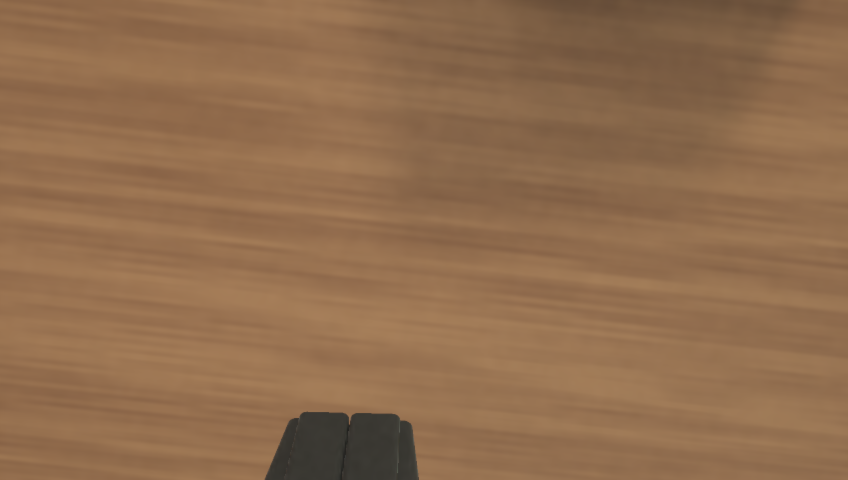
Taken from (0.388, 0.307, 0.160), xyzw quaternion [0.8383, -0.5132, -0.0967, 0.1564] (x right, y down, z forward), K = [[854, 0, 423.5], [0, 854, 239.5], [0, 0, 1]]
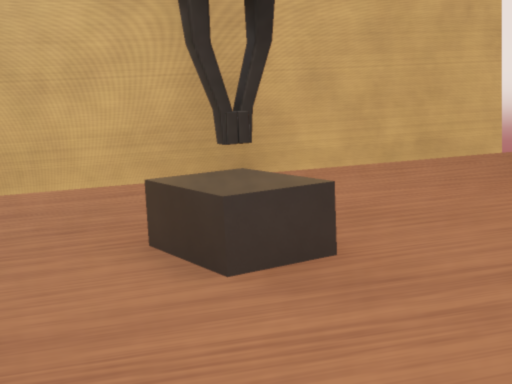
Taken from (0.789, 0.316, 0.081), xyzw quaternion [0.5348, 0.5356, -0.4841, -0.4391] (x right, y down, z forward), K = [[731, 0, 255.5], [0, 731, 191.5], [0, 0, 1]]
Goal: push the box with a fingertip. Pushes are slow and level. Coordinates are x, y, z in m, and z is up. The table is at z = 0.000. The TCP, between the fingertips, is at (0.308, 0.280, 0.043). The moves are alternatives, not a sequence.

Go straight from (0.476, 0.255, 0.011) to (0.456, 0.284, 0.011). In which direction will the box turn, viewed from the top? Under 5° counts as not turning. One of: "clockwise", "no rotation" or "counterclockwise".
counterclockwise

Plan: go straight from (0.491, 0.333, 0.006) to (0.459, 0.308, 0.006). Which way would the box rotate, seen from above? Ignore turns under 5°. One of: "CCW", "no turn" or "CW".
no turn

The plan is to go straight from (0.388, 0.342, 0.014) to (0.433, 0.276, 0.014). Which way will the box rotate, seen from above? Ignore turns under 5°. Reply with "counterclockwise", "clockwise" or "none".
counterclockwise
